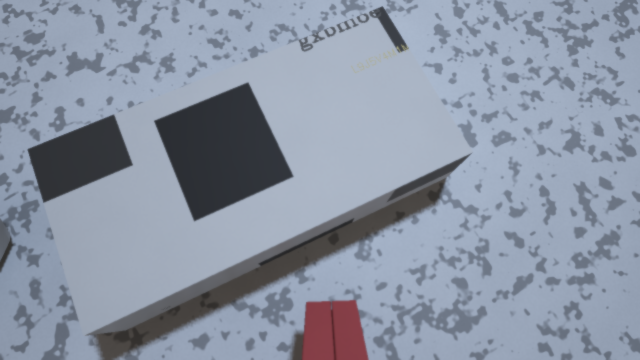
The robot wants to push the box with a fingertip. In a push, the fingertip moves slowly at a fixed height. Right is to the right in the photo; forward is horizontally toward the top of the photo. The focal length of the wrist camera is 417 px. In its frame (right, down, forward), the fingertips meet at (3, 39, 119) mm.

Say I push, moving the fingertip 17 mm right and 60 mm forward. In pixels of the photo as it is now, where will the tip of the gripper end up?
(380, 122)

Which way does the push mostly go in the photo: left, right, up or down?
up

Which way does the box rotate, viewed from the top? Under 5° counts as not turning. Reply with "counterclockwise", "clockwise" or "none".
counterclockwise
